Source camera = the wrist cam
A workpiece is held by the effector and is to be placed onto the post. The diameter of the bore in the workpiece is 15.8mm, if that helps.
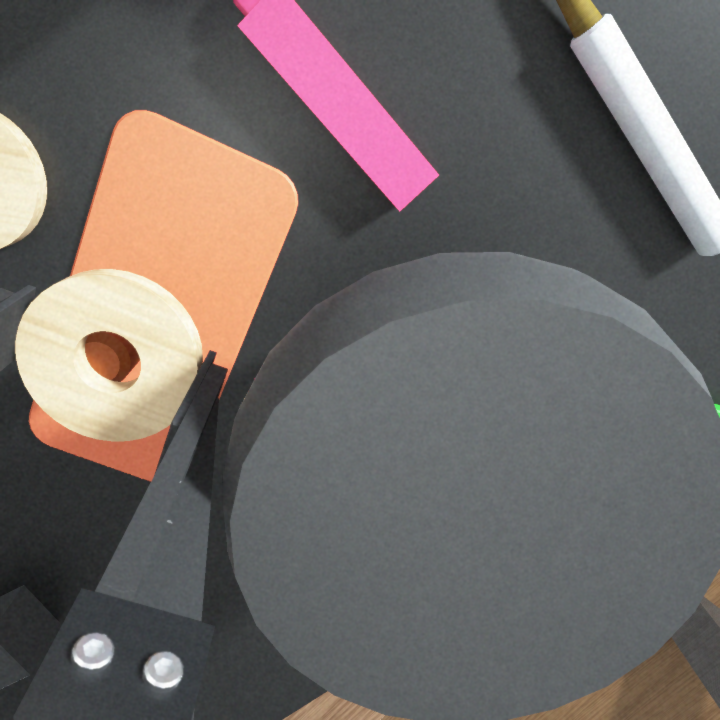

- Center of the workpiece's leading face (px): (117, 352)
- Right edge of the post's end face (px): (119, 362)
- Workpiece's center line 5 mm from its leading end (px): (110, 359)
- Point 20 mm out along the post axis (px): (63, 395)
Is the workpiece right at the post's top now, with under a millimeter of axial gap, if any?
Yes
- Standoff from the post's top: 0.1 mm
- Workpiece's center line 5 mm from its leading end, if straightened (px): (110, 359)
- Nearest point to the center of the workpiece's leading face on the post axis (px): (97, 362)
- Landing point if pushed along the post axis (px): (117, 352)
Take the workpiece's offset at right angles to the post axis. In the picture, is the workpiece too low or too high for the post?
It's too high in the picture.
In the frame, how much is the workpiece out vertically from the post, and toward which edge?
2.7 mm, toward the top edge
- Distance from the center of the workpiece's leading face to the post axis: 6.0 mm
